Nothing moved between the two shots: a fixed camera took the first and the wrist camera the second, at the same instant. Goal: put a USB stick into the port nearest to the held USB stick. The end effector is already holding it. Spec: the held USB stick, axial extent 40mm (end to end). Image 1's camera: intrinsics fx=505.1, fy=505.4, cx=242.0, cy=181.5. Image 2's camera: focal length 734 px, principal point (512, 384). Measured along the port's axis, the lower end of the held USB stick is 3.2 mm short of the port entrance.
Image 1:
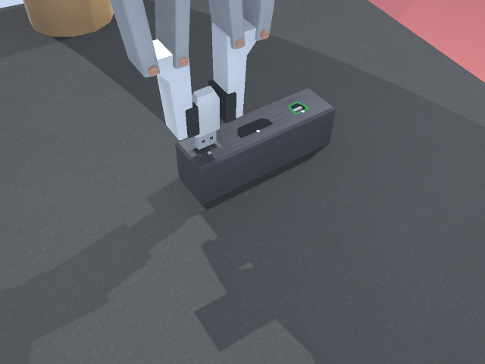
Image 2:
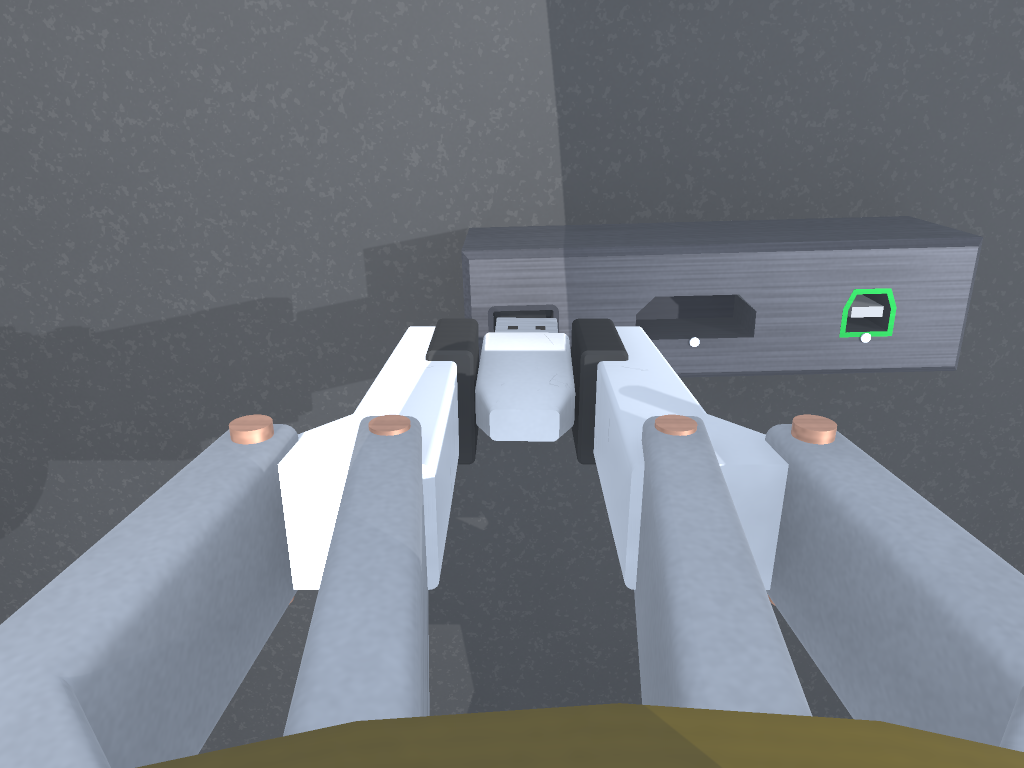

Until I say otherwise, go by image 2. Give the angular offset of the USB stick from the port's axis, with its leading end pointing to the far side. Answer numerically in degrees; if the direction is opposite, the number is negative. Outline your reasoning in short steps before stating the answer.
If it were straight, the USB stick would be seen about 16° from end-on
It's seen about 21° from end-on
Its tail end leans 21 - 16 = 5° to the far side, so its leading end points to the near side
Answer: -5
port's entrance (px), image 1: (204, 148)
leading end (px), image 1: (205, 144)
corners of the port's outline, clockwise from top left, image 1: (193, 149), (211, 142), (215, 146), (197, 154)
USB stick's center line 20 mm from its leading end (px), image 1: (204, 119)
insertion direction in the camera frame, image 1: [-0.01, 0.69, 0.72]
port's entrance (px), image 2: (523, 321)
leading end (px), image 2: (526, 327)
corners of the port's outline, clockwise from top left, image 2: (493, 311), (553, 309), (553, 332), (493, 333)
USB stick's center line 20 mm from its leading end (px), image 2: (525, 369)
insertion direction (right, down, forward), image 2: [0.00, -0.36, 0.93]
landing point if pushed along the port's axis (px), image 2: (526, 323)
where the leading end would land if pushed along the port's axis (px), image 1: (205, 148)

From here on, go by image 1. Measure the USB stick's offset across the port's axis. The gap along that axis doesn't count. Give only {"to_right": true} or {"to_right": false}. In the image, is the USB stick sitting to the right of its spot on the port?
{"to_right": true}
